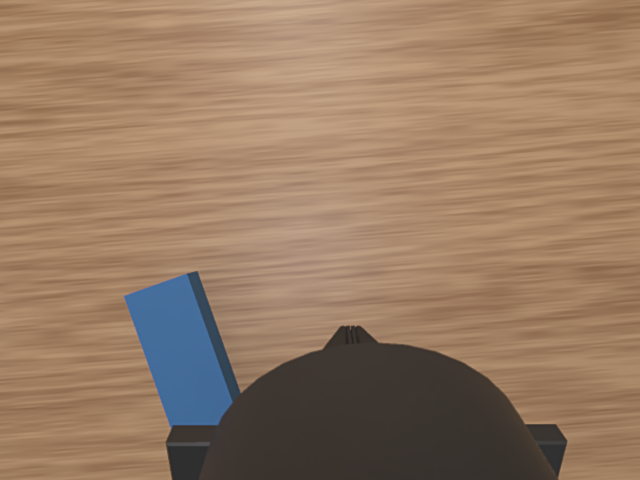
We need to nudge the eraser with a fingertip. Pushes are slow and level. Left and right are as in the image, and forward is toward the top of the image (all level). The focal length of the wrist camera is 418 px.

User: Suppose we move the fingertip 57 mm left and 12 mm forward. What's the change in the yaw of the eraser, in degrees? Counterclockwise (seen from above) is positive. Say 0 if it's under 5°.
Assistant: 26

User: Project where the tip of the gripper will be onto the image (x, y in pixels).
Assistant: (182, 302)

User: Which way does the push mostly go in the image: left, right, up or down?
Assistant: left

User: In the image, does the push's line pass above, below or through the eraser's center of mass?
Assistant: Above it
